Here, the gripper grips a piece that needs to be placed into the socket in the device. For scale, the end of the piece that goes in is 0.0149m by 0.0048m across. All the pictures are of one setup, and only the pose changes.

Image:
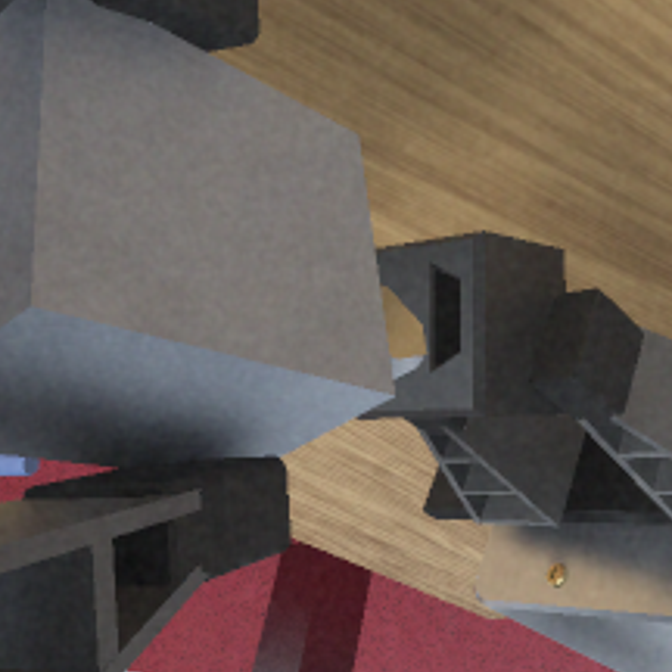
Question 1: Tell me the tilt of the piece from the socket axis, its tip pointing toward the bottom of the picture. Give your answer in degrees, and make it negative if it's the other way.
+10

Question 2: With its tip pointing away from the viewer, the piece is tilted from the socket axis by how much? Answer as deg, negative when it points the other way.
-1

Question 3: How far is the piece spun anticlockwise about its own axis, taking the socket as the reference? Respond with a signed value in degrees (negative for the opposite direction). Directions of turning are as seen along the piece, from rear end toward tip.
+21
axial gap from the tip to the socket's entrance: 14.5 mm

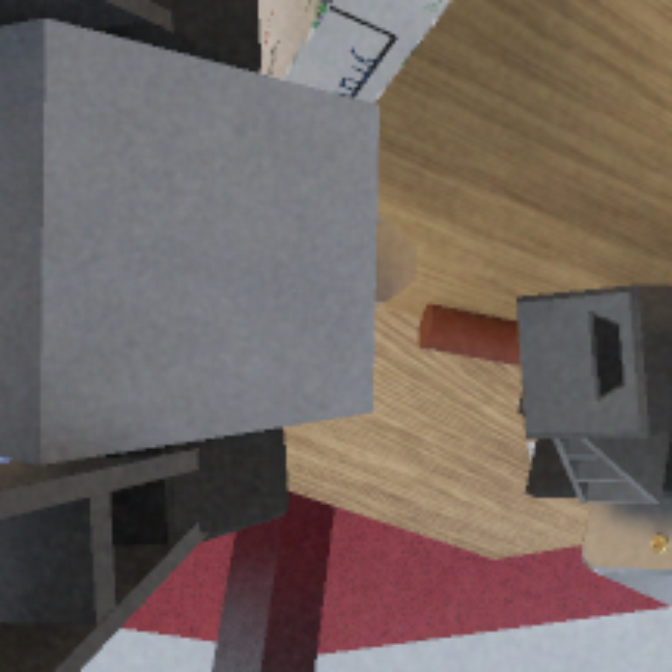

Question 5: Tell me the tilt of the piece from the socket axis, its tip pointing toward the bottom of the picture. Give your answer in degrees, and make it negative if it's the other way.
0

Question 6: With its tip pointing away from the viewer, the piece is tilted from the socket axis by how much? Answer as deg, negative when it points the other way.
0

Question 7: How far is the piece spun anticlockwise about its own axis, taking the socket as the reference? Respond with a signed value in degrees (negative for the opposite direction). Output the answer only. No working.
-7
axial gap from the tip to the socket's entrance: 52.3 mm

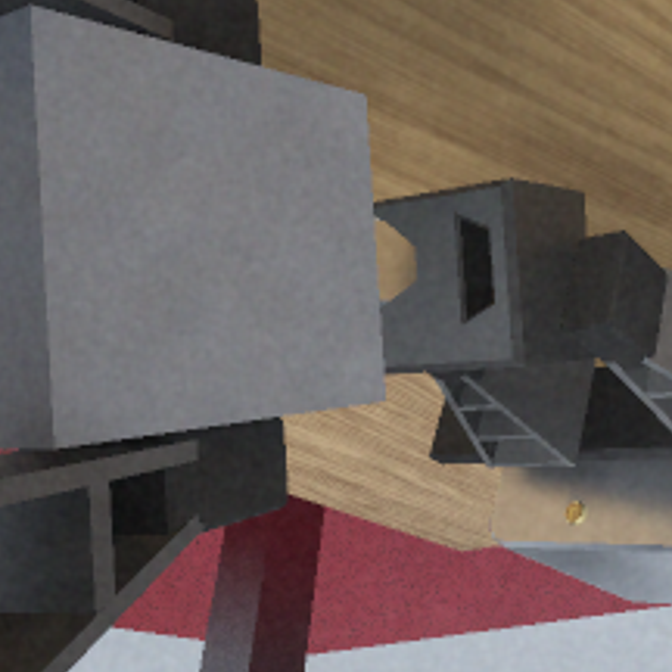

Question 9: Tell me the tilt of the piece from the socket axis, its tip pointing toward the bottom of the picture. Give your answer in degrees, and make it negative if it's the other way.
0

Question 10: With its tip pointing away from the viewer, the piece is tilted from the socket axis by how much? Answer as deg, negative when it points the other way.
0

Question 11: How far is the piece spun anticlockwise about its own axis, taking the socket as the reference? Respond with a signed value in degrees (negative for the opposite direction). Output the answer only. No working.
0
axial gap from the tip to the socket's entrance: 14.3 mm

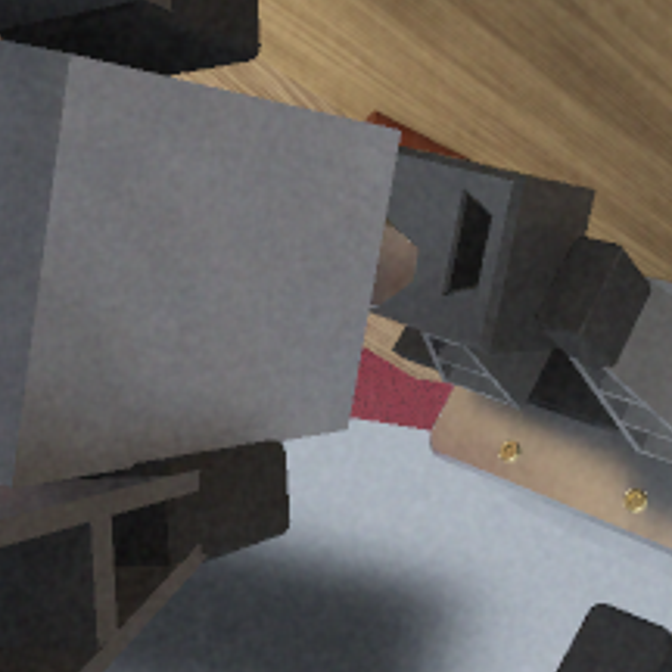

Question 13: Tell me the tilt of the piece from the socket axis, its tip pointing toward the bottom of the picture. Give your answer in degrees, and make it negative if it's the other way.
0

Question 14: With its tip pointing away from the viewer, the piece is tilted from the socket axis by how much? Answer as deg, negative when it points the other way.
0

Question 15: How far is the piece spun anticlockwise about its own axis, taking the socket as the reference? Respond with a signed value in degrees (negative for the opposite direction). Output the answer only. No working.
+1
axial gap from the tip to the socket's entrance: 16.9 mm

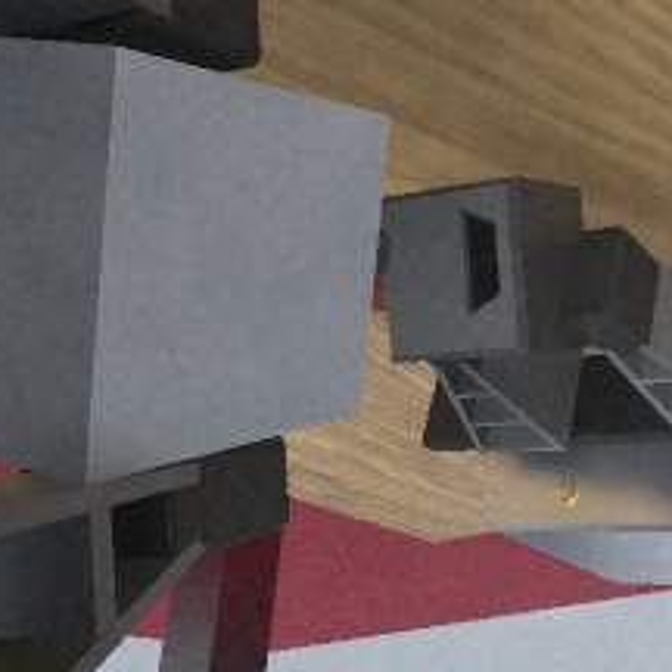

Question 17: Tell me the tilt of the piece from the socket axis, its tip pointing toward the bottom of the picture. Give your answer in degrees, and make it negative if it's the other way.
-1

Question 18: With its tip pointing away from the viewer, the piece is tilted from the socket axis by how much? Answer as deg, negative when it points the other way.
+6

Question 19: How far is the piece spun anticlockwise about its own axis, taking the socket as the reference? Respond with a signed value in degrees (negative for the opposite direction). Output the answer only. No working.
-13
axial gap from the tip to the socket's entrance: 20.7 mm

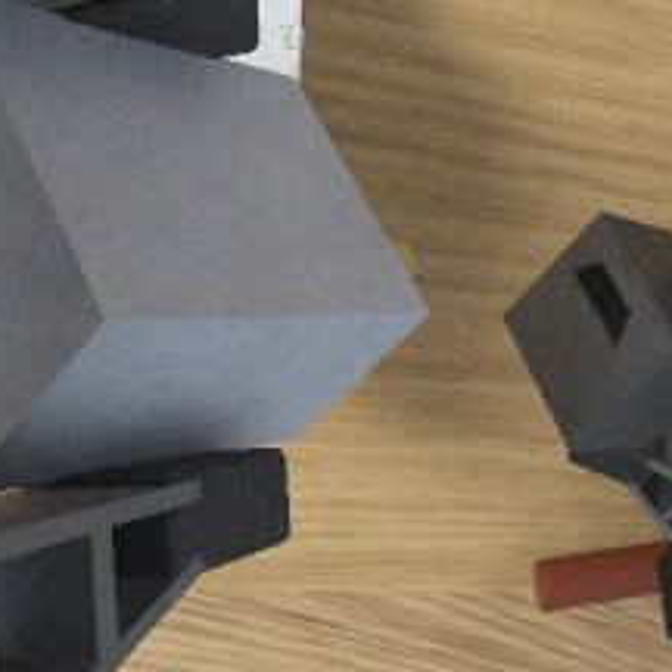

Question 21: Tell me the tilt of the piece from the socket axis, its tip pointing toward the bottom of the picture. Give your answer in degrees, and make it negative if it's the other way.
-5

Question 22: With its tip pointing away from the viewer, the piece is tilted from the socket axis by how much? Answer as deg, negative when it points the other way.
+11

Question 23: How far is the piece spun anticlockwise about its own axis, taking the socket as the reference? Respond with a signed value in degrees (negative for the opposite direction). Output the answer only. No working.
-3
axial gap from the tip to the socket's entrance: 32.1 mm
